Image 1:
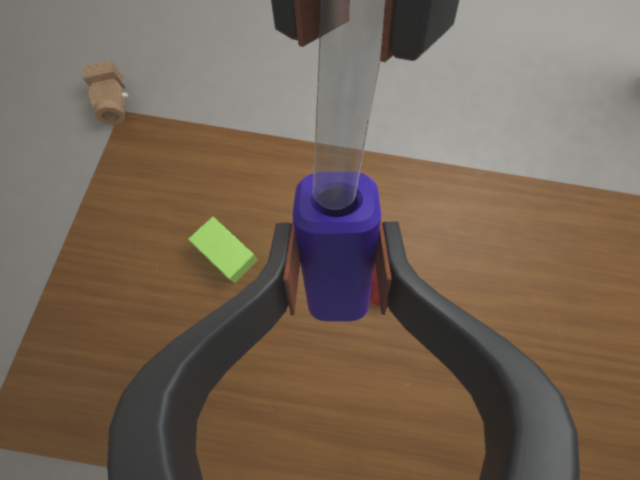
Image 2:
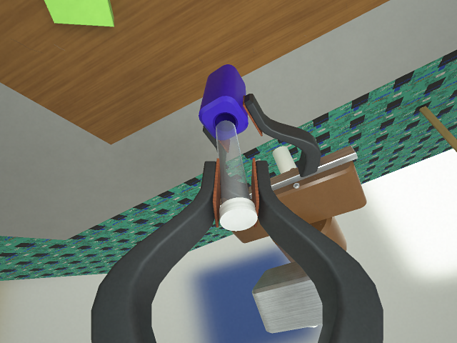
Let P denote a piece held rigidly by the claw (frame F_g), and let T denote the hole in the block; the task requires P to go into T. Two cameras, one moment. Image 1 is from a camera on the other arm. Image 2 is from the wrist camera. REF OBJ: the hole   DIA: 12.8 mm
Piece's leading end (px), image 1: (333, 195)
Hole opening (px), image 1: (336, 198)
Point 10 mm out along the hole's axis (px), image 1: (336, 170)
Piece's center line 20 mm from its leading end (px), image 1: (340, 133)
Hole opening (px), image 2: (225, 123)
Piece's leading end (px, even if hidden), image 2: (225, 128)
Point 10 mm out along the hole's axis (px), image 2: (224, 133)
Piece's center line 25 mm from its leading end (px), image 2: (229, 153)
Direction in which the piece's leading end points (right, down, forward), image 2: [-0.11, -0.67, 0.74]
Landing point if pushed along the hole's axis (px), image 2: (225, 126)
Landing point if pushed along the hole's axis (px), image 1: (333, 202)
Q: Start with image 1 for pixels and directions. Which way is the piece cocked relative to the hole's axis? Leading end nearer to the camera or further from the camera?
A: Further
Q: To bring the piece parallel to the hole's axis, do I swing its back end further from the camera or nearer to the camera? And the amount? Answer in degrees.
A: Further, 2°
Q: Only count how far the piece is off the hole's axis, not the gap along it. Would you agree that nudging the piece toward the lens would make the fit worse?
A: Yes
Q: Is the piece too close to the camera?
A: Yes.
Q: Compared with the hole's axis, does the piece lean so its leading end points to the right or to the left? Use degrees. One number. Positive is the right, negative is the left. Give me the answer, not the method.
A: -6
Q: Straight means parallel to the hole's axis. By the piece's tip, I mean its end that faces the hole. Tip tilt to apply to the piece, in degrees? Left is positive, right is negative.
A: -6°
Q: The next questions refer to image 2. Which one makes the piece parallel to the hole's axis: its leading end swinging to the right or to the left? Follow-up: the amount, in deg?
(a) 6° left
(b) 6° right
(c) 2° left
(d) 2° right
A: b
